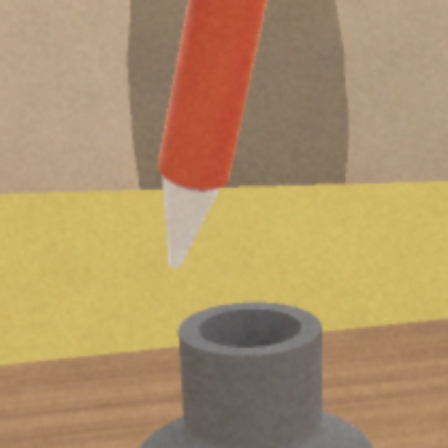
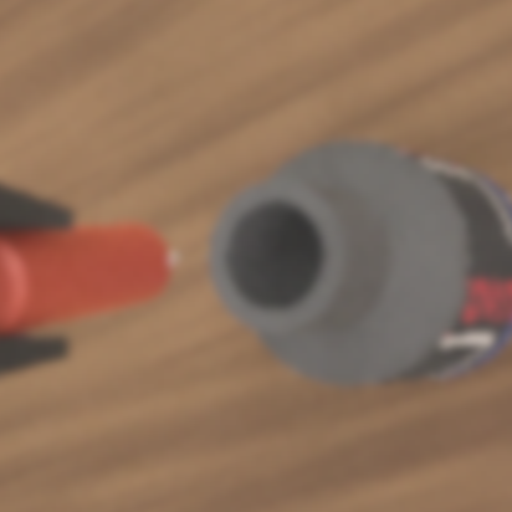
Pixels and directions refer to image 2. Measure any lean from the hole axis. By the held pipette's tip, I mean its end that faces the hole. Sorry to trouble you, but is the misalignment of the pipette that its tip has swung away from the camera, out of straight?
Yes
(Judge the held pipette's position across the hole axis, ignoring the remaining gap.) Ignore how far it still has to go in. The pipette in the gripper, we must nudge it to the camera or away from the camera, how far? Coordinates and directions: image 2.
To the camera, 12 mm.
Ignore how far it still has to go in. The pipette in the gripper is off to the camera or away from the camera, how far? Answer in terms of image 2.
Away from the camera, 12 mm.
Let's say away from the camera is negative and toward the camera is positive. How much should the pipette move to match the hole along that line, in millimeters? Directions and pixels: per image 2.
+12 mm
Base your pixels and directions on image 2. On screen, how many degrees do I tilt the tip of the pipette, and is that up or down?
4°, down
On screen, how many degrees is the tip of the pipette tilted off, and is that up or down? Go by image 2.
4°, up
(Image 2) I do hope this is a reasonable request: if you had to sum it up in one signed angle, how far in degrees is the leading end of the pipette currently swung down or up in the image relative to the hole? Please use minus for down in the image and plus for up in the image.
+4°
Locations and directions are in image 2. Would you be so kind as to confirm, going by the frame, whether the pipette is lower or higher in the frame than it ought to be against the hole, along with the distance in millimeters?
Lower, 2 mm
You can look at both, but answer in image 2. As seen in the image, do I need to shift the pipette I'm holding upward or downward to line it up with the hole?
upward
